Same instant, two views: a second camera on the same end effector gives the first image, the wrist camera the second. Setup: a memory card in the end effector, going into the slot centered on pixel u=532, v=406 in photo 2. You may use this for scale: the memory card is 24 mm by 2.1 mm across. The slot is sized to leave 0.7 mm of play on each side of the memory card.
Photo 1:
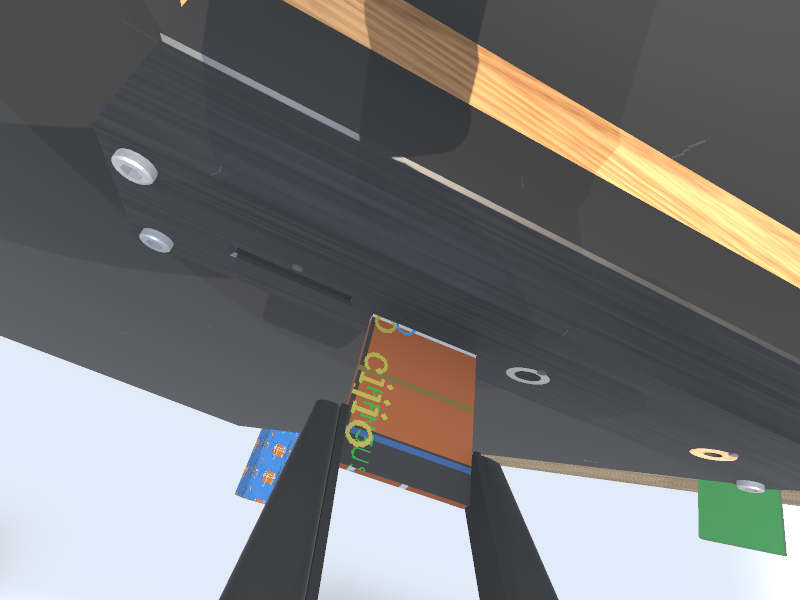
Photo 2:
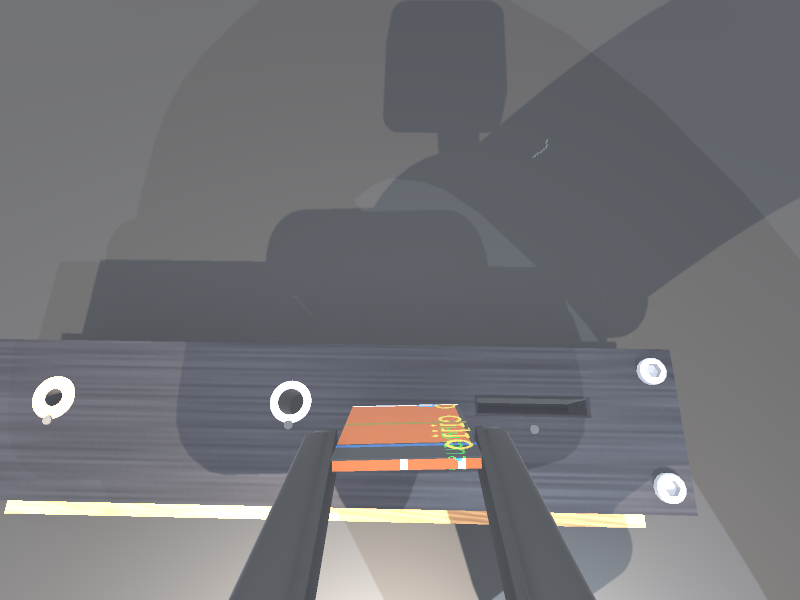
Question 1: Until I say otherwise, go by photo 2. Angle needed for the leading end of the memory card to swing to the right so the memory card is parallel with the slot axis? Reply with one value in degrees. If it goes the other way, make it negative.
0
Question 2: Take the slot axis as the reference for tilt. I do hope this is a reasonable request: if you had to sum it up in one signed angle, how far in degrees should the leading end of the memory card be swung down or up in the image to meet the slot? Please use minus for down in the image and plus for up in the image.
-20°
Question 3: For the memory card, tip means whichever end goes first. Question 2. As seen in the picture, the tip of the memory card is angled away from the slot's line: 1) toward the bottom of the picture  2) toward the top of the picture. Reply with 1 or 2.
2
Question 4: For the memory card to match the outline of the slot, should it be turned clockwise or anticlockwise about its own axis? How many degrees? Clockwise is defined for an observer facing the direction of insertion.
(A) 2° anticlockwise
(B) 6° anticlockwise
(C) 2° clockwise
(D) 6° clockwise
C
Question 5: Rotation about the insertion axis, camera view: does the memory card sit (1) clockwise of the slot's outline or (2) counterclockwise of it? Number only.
2
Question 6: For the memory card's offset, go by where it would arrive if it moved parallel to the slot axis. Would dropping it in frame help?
No
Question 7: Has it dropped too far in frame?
Yes
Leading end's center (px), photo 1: [423, 336]
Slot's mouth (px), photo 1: [294, 277]
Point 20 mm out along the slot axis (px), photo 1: [253, 368]
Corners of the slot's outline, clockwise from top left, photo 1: [233, 247], [353, 298], [349, 304], [233, 255]
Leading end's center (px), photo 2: [405, 409]
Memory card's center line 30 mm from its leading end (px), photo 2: [406, 459]
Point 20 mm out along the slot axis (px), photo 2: [560, 397]
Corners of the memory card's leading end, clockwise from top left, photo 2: [352, 406], [457, 403], [457, 412], [353, 415]
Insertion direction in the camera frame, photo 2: [0.01, 0.31, 0.95]
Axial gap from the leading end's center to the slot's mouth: 1.6 mm
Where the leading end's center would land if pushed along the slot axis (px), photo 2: [405, 409]
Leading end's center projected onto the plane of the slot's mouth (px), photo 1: [425, 330]
